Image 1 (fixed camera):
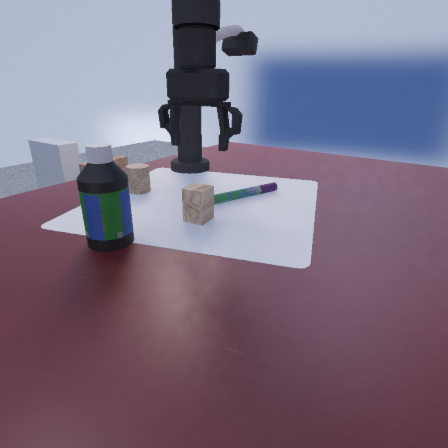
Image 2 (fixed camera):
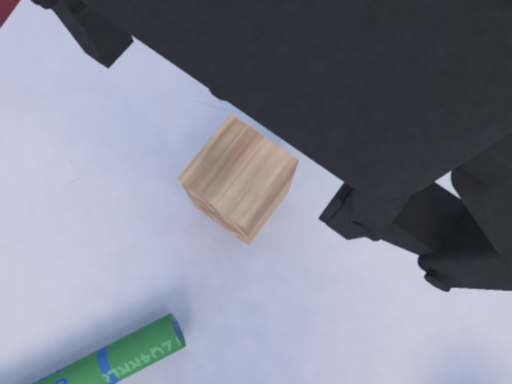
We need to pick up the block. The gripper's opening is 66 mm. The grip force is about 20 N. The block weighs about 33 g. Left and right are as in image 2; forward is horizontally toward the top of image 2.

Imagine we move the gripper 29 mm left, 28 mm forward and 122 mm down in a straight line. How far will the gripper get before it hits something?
About 60 mm
